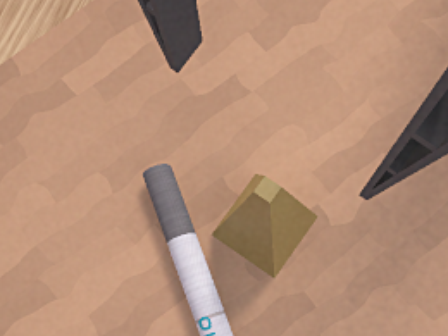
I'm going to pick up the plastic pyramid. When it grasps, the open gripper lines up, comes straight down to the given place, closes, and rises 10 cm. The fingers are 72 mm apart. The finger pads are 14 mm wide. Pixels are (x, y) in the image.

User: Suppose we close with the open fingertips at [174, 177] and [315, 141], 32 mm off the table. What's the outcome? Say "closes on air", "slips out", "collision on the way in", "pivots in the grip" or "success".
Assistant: closes on air
